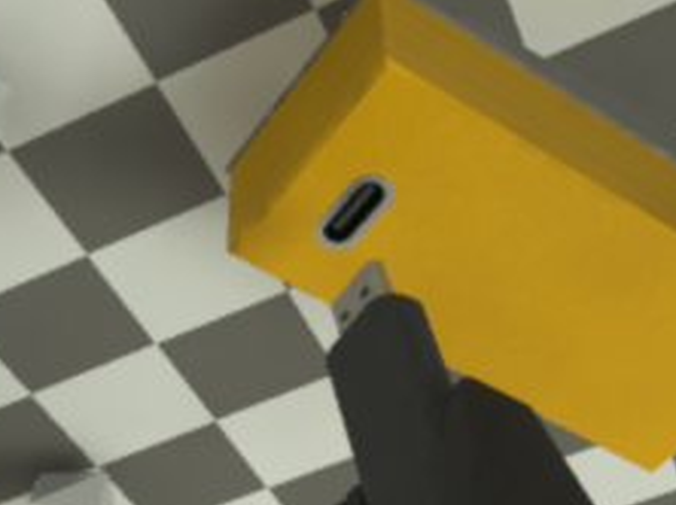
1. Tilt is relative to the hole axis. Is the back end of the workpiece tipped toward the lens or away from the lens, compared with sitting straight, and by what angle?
Away from the lens, 6°

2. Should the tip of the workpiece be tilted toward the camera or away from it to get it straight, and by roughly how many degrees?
Away from the camera, 6°

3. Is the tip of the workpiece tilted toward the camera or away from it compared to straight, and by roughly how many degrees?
Toward the camera, 6°

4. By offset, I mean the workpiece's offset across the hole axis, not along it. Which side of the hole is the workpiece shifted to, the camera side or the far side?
The far side, 4 mm.

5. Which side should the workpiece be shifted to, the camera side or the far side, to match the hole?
The camera side, 4 mm.

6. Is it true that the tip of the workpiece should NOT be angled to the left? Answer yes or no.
yes
